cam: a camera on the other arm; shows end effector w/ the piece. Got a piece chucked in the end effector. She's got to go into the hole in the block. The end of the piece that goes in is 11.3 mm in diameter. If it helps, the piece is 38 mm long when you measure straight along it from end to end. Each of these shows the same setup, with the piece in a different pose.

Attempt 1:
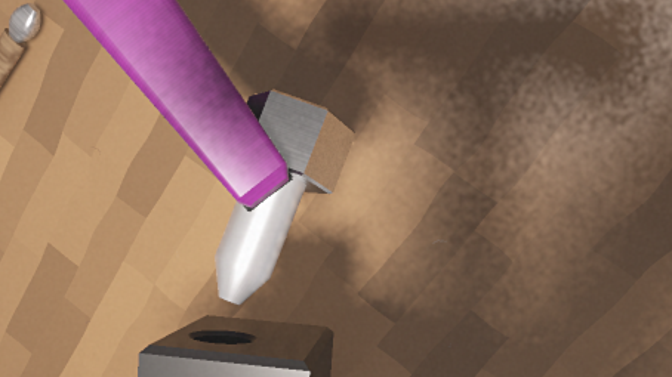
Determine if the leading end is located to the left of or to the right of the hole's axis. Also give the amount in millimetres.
0.8 mm right

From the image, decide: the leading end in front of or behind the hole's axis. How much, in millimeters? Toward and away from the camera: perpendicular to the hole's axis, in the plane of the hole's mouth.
4.6 mm in front

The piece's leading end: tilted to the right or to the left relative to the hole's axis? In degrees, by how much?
18° left

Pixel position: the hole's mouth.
[222, 336]

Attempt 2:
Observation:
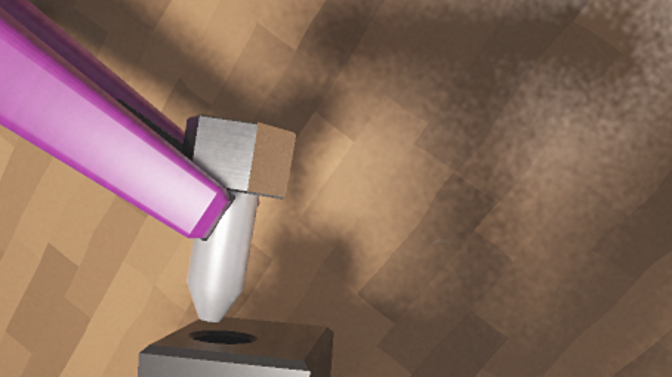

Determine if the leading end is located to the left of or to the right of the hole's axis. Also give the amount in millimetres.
2.8 mm left

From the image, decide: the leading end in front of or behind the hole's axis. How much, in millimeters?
0.9 mm behind

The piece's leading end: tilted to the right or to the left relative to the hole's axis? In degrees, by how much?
6° left

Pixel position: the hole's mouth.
[222, 336]

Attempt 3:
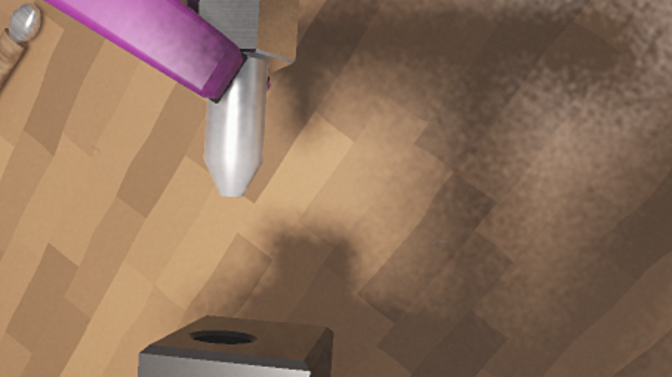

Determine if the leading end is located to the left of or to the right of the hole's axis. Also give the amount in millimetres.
0.0 mm

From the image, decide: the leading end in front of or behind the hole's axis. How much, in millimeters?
0.0 mm

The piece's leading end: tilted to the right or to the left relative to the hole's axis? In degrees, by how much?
0°

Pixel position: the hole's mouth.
[222, 336]

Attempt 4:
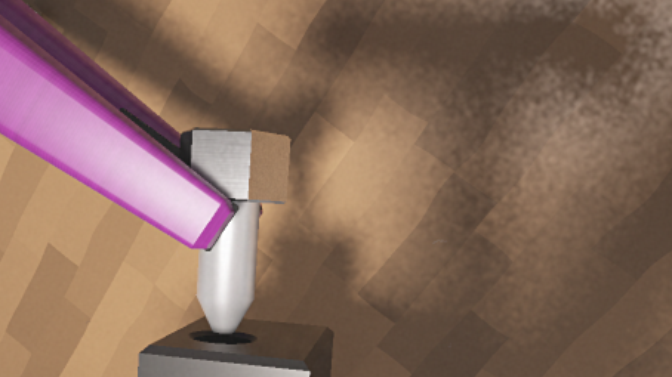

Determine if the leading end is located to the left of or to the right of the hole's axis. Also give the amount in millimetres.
0.1 mm right

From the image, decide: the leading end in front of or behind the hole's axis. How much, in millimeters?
0.1 mm behind

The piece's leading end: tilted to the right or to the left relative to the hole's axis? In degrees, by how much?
0°

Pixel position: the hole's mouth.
[222, 336]

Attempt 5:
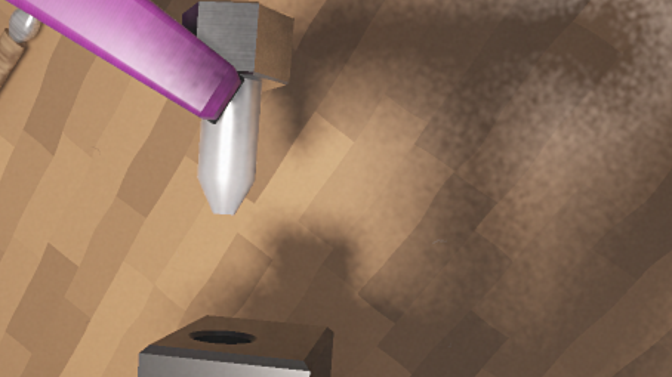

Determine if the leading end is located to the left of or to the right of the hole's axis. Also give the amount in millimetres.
1.2 mm left

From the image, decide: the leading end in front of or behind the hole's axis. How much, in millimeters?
2.0 mm behind

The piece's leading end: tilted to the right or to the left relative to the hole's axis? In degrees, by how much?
1° left

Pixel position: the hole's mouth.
[222, 336]

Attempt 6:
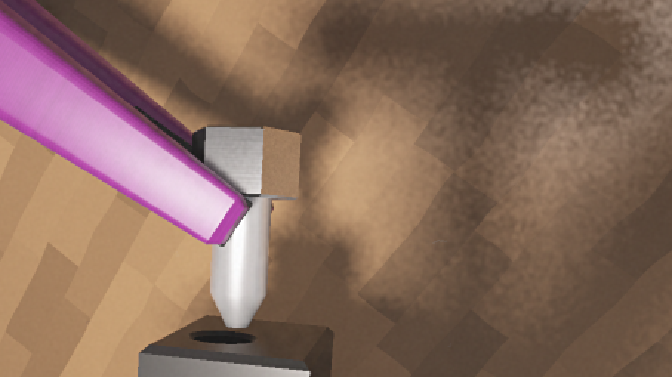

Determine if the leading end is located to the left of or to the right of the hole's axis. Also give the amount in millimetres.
2.6 mm right

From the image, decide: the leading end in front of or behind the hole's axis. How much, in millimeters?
1.7 mm behind

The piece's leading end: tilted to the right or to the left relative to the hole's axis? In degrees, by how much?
1° right

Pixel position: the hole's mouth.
[222, 336]

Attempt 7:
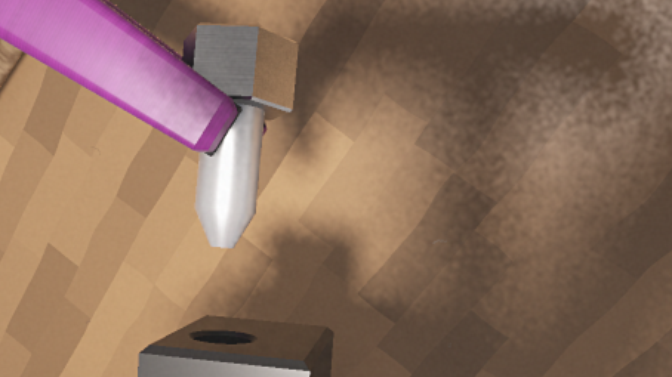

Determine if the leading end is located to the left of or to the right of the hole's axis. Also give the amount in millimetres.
1.2 mm left

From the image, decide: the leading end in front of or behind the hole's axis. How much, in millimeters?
6.5 mm in front

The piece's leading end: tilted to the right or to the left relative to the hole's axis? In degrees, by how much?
2° left

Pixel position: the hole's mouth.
[222, 336]

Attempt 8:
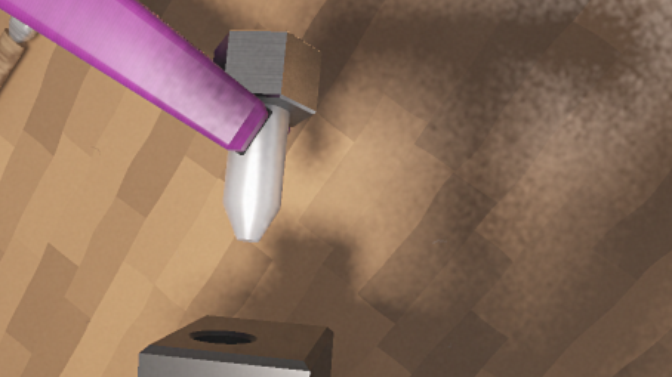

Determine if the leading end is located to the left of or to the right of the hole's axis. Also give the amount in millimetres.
3.7 mm right

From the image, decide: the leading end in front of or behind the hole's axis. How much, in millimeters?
1.1 mm in front

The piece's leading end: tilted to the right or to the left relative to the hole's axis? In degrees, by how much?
3° left

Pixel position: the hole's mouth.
[222, 336]
